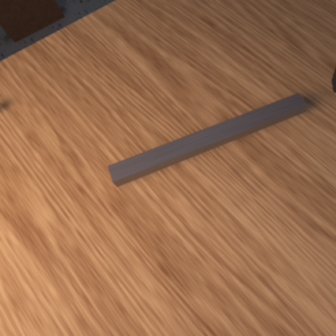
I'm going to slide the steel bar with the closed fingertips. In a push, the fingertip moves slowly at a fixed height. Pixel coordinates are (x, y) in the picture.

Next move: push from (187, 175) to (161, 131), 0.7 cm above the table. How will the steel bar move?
It slides, and turns clockwise by about 25° (seen from above).
